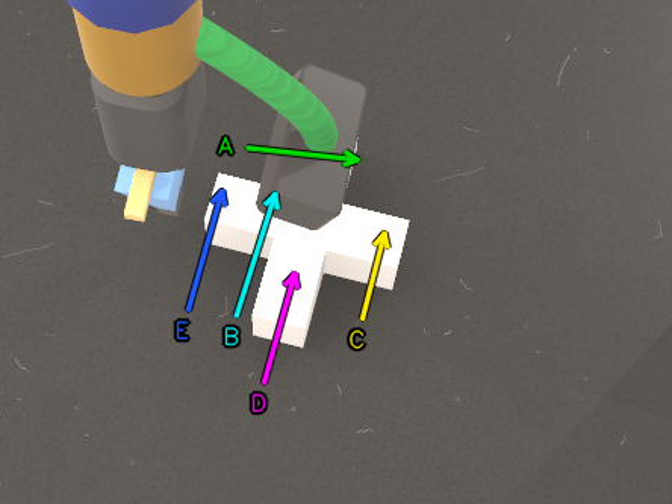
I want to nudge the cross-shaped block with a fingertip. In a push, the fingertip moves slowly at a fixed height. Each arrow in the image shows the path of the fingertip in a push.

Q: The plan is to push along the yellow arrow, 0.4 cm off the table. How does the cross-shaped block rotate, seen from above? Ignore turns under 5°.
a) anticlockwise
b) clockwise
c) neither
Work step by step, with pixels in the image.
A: The push goes from (362, 318) to (384, 233).
In the image, it goes mostly up.
The center of mass is at (306, 232). Projected to the push's height, it's at (305, 240).
The push's line passes right of the center of mass.
Pushing up, right of the center of mass, turns it counterclockwise.
Answer: a
